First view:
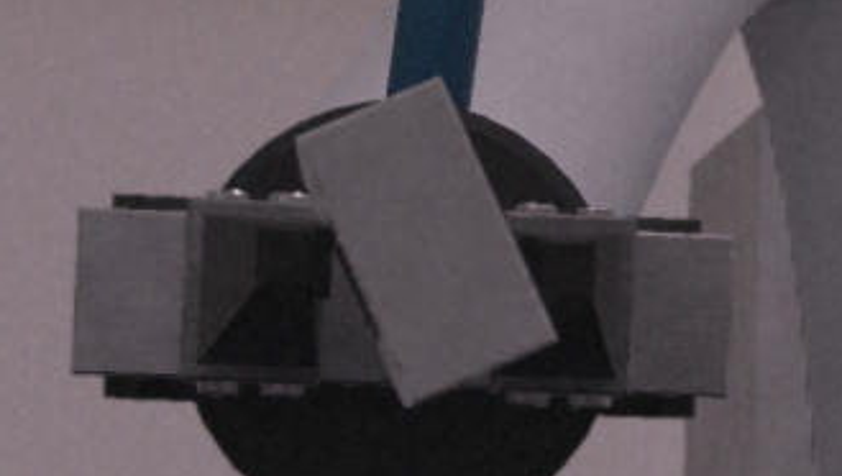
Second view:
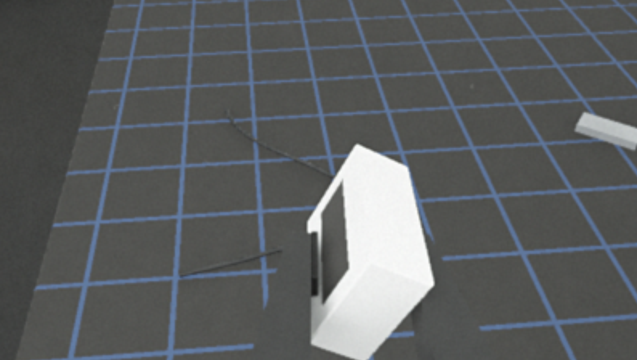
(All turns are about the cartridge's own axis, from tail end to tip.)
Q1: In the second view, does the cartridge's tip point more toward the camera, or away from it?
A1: Away

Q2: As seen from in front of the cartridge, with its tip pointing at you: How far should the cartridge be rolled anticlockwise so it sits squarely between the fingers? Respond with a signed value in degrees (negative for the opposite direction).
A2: -26.2

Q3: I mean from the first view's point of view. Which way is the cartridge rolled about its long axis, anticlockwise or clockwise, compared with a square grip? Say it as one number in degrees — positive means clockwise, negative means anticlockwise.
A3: -26.2
